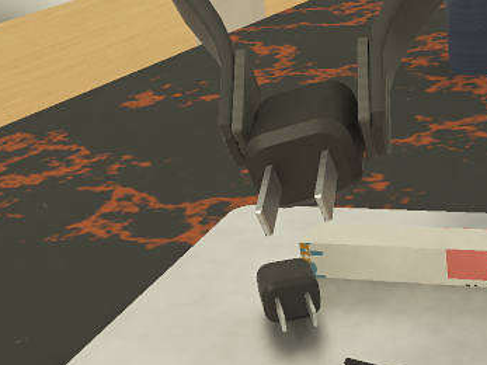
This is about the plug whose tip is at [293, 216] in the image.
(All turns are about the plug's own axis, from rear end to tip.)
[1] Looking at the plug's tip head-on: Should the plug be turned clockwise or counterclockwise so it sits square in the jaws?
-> Clockwise
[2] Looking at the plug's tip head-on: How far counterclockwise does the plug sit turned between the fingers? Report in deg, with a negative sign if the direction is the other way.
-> +12
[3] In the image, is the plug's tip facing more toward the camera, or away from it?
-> Toward
